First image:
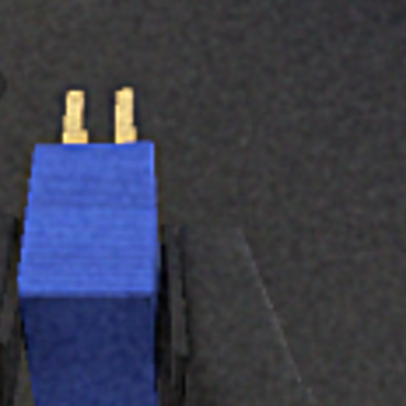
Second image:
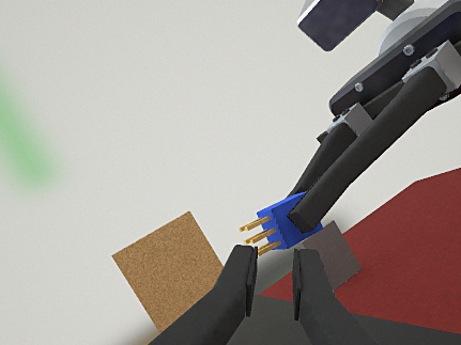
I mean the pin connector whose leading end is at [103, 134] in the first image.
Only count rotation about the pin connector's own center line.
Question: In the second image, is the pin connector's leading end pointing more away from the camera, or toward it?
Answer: toward
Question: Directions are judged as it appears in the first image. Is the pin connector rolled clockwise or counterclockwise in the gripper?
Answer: counterclockwise
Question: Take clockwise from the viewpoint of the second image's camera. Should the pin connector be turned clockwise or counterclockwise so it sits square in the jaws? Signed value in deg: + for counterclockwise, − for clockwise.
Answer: 6.4
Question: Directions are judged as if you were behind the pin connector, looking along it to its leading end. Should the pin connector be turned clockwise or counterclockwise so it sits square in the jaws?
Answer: clockwise
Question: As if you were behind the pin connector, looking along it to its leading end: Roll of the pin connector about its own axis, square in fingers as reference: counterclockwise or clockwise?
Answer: counterclockwise
